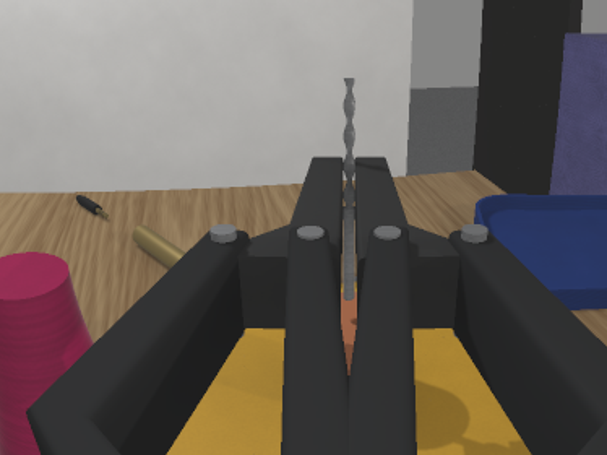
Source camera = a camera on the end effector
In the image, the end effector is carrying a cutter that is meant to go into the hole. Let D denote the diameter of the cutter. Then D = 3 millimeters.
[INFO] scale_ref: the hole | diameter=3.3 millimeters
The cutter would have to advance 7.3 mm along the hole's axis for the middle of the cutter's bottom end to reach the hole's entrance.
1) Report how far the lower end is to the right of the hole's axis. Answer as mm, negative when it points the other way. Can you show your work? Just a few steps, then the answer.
Lower end at (348, 298), hole at (356, 320)
Gap along the axis ≈ 7.3 mm
Pushed straight in, it lands at (348, 321)
Its miss has a component of 8.7 px to the left
Scale that way ≈ 3.69 px/mm
Offset = 8.7 / 3.69 = 2.4 mm
Answer: -2.4

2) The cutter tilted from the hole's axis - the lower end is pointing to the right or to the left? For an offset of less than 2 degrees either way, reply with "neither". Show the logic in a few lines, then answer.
Lower end at (348, 298)
50 mm back along its center line: (349, 115)
If it were straight, that would be at (352, 117)
The difference has a component of 3.7 px to the left
At about 4.16 px/mm, that's 3.7 / 4.16 = 0.9 mm
Its back end leans asin(0.9 / 50) = 1° that way, so its lower end points to the right
Answer: neither

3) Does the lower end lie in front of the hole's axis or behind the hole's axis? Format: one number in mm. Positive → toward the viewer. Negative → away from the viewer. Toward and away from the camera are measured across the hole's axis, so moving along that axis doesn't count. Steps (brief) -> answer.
Lower end at (348, 298), hole at (356, 320)
Gap along the axis ≈ 7.3 mm
Pushed straight in, it lands at (348, 321)
Its miss has a component of 0.3 px toward the viewer
Scale that way ≈ 2.0 px/mm
Offset = 0.3 / 2.0 = 0.2 mm
Answer: +0.2

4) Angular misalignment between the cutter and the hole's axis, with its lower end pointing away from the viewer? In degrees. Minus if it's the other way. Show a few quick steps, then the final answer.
If it were straight, the cutter would be seen about 58° from end-on
It's seen about 61° from end-on
Its back end leans 61 - 58 = 3° away from the viewer, so its lower end points toward the viewer
Answer: -3

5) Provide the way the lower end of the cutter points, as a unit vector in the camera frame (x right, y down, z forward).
[0.00, 0.99, 0.14]

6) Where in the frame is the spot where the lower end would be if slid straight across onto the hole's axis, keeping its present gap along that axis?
(357, 298)
